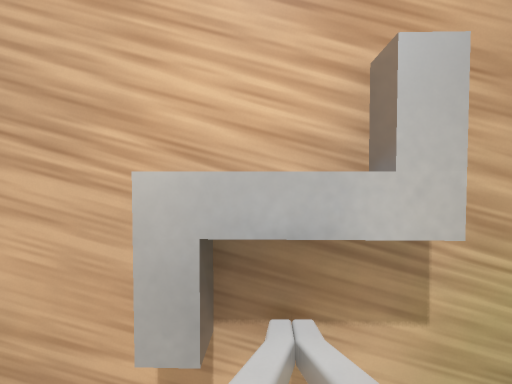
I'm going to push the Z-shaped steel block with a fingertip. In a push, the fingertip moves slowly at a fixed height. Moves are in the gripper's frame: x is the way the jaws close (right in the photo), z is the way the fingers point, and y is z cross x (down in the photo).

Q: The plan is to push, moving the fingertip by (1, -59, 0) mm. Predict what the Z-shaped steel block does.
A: It slides along with almost no turn.
